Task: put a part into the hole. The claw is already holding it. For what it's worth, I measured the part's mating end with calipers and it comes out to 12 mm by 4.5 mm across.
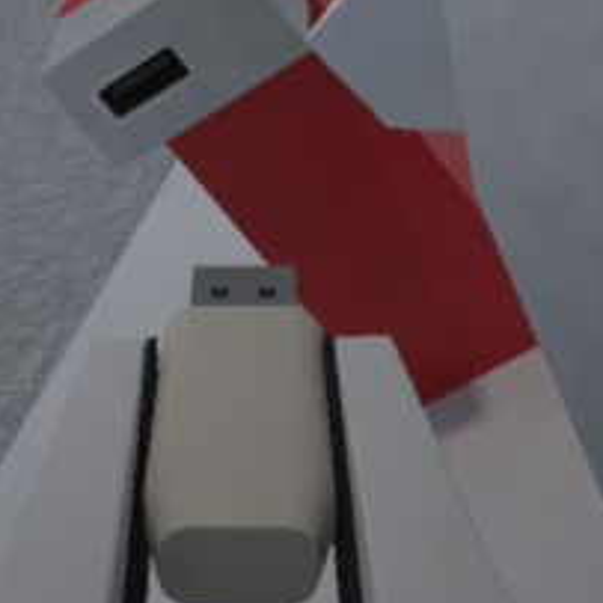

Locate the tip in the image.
(244, 282)

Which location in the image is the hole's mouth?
(143, 83)

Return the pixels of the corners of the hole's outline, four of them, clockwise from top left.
(95, 92), (168, 45), (191, 73), (118, 119)

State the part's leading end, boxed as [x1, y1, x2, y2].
[193, 264, 295, 299]

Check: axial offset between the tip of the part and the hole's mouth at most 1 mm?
No

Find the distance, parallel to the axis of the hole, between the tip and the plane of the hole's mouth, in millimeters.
28 mm

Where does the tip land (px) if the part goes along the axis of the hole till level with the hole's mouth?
(248, 154)

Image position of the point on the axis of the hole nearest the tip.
(117, 199)

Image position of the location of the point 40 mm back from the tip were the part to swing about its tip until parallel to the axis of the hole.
(232, 585)

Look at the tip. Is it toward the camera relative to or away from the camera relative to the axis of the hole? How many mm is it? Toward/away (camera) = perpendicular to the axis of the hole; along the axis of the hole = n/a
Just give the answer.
Away, 9 mm

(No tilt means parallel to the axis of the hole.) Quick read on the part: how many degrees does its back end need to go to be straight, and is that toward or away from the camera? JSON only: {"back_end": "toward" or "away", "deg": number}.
{"back_end": "away", "deg": 6}

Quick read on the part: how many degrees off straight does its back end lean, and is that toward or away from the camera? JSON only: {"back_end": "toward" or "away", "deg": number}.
{"back_end": "toward", "deg": 6}

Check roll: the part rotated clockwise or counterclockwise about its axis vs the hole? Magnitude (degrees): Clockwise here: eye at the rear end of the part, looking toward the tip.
Clockwise, 36°

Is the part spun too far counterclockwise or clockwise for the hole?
Clockwise

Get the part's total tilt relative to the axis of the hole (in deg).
6°
